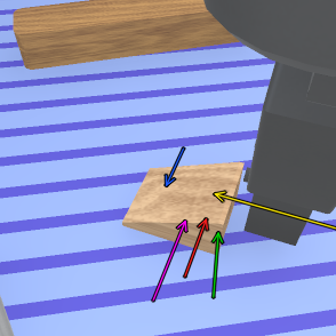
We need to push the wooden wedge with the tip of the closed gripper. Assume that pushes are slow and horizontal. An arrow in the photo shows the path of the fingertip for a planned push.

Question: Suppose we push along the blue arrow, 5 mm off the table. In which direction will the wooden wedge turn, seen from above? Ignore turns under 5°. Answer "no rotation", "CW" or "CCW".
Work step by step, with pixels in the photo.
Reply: The push goes from (183, 148) to (166, 185).
In the photo, it goes mostly down.
The center of mass is at (194, 203). Projected to the push's height, it's at (193, 208).
The push's line passes left of the center of mass.
Pushing down, left of the center of mass, turns it counterclockwise.
Answer: CCW
